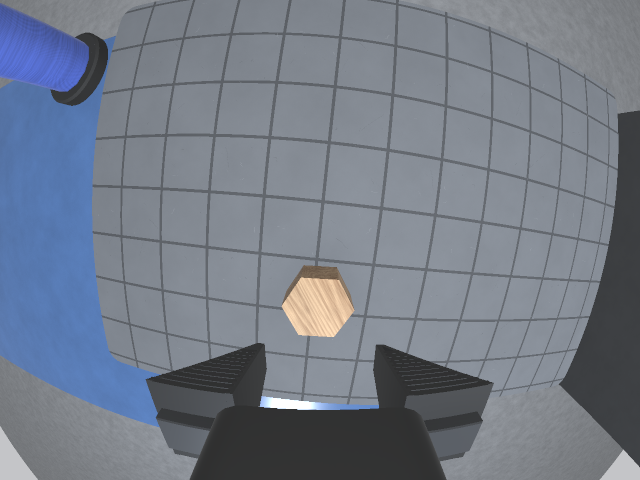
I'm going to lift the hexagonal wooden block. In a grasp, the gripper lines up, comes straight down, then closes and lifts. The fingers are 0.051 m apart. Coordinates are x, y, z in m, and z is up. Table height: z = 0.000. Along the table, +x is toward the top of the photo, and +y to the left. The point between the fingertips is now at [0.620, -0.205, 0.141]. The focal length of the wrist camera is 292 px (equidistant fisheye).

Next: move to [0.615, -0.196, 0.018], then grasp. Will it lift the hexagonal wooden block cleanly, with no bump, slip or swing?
No

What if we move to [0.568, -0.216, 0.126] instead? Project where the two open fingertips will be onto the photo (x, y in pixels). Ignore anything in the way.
[295, 412] and [380, 411]

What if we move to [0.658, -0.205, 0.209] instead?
[198, 380] and [437, 383]
